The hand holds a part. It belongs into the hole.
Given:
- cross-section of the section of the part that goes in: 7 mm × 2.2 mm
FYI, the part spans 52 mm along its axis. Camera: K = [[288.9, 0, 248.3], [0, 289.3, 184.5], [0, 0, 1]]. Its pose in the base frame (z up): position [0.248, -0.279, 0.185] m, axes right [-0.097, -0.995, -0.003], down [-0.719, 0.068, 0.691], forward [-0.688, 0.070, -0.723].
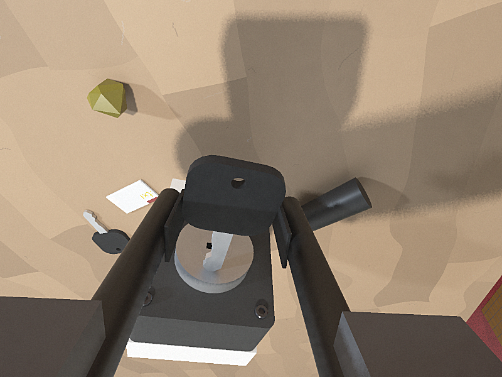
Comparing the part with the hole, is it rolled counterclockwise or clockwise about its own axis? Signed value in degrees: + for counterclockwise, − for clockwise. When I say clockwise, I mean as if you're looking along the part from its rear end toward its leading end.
0.0
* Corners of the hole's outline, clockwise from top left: [206, 242], [225, 245], [225, 251], [206, 248]
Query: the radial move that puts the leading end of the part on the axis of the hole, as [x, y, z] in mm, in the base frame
[-0.4, -1.1, -10.0]
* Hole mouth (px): [215, 246]
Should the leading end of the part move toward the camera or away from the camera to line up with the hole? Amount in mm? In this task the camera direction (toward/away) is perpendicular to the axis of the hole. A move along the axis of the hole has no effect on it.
Away, 10 mm
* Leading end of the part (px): [210, 268]
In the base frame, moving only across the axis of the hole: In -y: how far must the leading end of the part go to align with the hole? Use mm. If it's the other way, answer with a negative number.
1
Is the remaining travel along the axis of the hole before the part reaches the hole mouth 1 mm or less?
Yes
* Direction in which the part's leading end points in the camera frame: [-0.25, 0.71, 0.66]
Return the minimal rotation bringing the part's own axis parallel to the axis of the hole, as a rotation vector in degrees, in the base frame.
[0, -1, 0]
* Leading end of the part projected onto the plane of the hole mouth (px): [210, 268]
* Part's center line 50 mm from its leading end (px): [241, 169]
